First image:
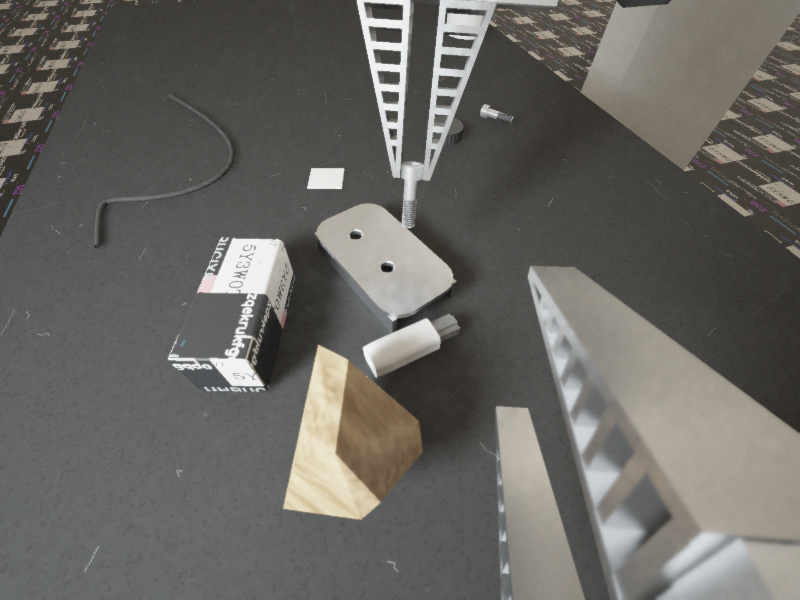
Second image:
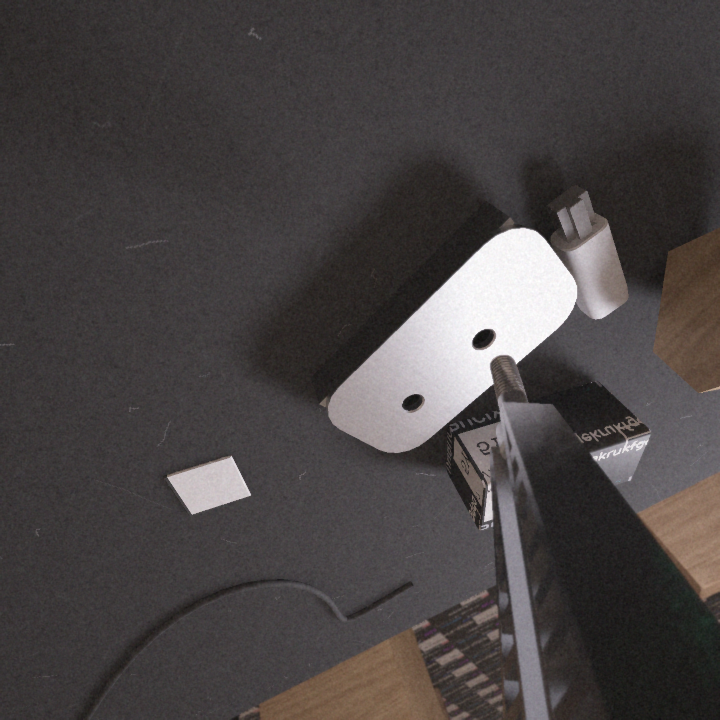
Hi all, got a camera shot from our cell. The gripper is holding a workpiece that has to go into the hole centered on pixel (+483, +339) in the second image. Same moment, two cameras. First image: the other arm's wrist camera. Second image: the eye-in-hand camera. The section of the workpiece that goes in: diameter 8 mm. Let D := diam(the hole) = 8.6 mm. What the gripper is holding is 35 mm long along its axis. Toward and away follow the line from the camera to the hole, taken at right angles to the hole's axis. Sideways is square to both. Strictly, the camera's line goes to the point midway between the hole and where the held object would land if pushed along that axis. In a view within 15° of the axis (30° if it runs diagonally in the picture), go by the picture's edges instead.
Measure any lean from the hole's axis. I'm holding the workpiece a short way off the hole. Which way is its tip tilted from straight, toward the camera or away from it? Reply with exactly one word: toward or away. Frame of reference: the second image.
away
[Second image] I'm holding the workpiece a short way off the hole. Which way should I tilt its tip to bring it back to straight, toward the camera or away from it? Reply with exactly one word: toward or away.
toward
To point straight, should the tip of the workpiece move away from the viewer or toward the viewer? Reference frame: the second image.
toward
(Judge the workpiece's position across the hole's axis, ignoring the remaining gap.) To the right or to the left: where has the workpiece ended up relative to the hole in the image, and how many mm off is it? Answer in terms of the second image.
To the left, 0.6 mm
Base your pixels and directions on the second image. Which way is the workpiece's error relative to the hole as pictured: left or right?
Left
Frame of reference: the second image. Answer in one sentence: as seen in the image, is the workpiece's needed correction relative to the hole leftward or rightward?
Its needed correction is rightward.
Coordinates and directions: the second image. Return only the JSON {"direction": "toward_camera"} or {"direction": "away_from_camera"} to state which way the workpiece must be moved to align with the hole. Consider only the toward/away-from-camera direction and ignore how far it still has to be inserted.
{"direction": "away_from_camera"}
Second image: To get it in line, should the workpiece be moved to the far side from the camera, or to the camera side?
To the far side from the camera, 15.0 mm.
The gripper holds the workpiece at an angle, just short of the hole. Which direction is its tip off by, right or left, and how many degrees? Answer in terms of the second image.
Right, 15 degrees
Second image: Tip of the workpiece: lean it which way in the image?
Left
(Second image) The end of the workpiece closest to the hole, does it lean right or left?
It leans right.
